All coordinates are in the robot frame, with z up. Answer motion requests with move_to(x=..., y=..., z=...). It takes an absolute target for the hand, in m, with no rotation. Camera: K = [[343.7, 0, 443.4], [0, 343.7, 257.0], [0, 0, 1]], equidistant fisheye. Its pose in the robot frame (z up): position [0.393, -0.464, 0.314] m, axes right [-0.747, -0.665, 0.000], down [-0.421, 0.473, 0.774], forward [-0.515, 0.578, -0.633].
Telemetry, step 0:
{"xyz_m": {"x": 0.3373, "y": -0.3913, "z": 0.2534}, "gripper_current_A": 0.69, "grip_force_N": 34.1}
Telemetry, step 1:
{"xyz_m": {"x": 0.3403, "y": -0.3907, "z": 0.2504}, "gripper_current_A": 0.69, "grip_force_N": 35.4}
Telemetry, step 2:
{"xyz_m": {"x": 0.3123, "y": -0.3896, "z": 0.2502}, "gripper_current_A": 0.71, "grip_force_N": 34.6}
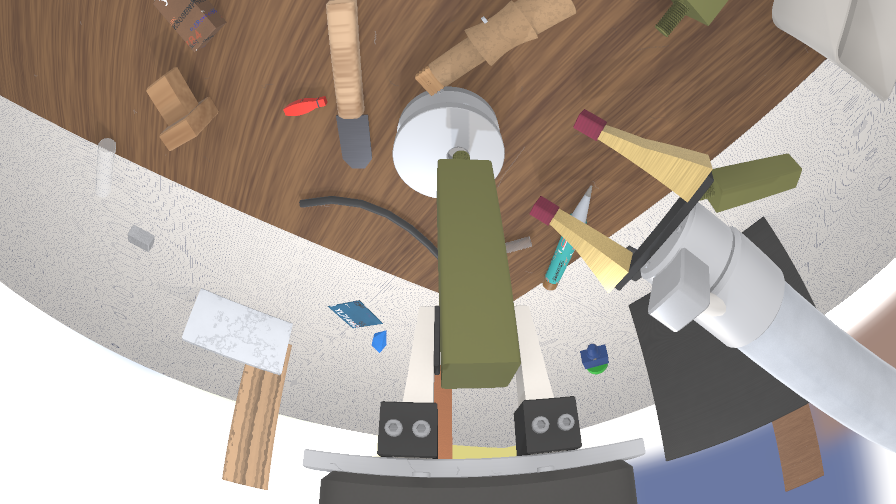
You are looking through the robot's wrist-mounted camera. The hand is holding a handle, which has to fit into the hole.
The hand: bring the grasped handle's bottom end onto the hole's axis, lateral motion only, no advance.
move_to(x=0.3125, y=-0.3876, z=0.2502)
